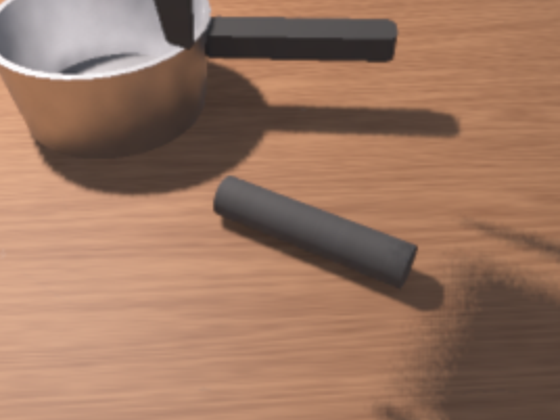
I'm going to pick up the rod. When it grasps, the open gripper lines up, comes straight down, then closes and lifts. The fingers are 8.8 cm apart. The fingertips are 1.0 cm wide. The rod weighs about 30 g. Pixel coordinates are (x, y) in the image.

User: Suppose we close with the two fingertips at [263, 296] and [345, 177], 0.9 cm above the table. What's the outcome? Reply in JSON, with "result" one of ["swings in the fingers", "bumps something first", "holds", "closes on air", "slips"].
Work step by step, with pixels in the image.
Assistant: Way in: clear.
The fingers overlap it by 1.2 cm from their tips.
Width at the pads: 2.0 cm
Once gripped, the pads press on it head-on.
Weight: about 30 g
Center of mass: [310, 229], 0.1 cm horizontally from the middle of where it's gripped
The pads can hold that.
Answer: {"result": "holds"}
